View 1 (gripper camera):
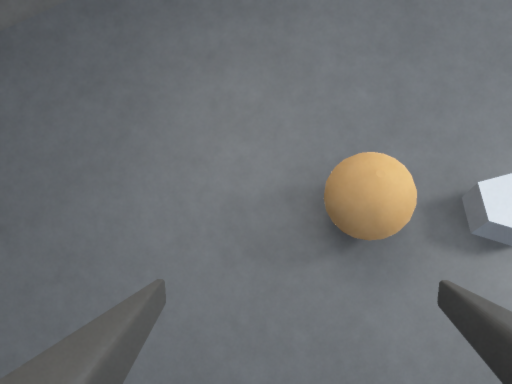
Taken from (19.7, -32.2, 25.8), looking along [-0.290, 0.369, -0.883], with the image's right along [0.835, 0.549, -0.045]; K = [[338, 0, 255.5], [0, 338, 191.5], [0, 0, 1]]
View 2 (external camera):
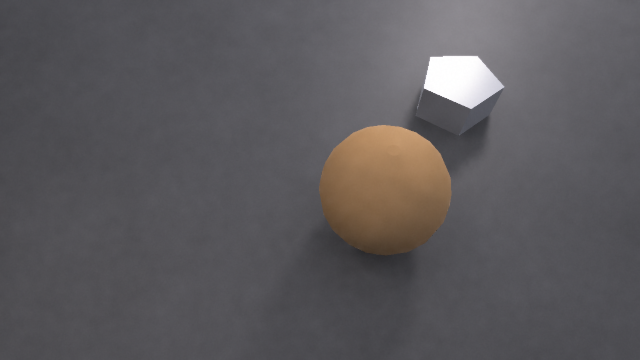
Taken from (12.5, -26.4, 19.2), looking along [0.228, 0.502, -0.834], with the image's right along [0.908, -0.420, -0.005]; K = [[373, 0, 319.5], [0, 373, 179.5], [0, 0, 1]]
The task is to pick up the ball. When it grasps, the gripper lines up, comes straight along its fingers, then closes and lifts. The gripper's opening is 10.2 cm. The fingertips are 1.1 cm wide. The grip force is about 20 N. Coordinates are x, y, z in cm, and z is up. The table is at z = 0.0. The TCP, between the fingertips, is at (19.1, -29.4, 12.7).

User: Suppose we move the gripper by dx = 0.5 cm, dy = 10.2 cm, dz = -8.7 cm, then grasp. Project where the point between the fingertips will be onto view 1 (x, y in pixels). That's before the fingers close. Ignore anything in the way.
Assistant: (369, 197)

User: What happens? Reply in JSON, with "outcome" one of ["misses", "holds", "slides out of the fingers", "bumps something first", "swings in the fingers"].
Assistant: {"outcome": "holds"}
